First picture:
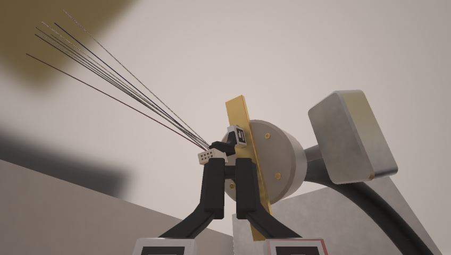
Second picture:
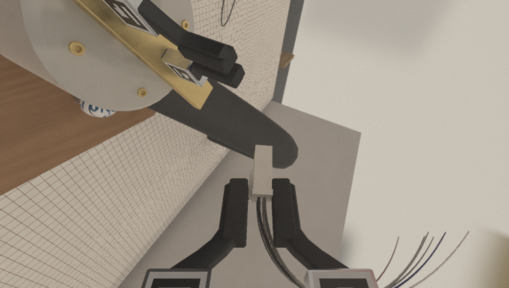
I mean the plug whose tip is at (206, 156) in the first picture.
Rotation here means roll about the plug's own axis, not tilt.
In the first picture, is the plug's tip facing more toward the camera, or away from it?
toward

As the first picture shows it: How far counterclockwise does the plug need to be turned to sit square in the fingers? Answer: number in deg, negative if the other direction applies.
-5
